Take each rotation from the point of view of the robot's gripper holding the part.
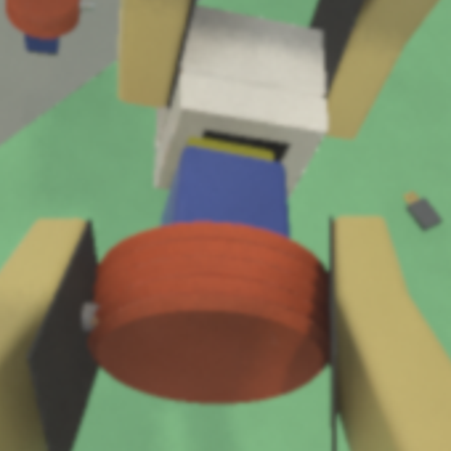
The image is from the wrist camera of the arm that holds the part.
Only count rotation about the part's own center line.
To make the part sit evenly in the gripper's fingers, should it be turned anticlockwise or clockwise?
anticlockwise
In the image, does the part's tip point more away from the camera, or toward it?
away
